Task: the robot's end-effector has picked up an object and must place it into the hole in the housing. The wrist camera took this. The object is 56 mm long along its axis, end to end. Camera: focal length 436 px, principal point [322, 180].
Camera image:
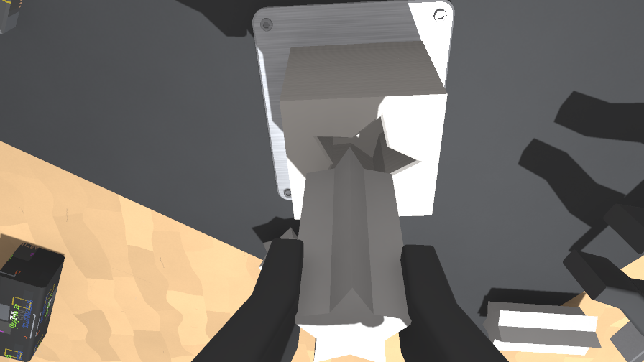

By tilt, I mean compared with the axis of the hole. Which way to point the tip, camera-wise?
Toward the camera.
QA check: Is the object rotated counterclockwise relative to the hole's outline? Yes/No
Yes
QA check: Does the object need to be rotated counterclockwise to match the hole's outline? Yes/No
No
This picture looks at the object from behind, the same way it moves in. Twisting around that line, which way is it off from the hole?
Counterclockwise.
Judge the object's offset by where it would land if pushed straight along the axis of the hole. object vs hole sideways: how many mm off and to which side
5 mm, left
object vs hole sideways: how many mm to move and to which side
5 mm, right
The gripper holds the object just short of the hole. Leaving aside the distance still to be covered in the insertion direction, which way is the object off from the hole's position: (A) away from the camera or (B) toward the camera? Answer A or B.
A
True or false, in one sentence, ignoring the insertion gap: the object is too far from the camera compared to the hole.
True, it is too far from the camera.
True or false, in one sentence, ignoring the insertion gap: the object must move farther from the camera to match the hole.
False, it must not move farther from the camera.
